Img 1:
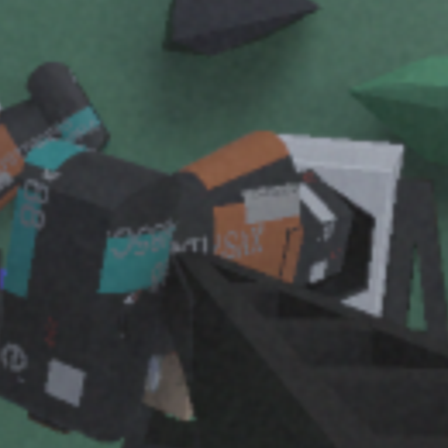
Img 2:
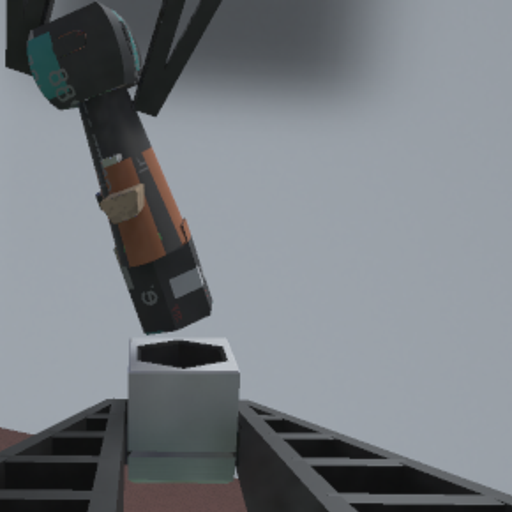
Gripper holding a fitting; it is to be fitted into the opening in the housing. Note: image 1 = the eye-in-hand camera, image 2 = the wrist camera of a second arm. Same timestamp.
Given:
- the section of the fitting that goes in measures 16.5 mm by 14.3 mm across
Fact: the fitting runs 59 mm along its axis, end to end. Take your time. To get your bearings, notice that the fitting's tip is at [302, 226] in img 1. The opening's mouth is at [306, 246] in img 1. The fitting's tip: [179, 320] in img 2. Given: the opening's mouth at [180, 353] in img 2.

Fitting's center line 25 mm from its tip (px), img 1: [208, 253]
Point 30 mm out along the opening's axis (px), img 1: [276, 298]
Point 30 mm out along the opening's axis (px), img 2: [185, 200]
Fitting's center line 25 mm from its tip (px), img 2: [138, 201]
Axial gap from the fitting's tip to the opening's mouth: 0.59 cm
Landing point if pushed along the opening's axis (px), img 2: [178, 347]
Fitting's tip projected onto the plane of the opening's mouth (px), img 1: [307, 218]
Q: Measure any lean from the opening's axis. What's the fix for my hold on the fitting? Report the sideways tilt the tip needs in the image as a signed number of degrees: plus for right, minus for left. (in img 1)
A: -20°
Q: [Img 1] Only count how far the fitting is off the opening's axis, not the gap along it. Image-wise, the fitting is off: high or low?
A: High
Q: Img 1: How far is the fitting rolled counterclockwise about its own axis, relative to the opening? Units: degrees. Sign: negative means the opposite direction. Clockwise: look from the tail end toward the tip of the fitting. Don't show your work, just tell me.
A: -7
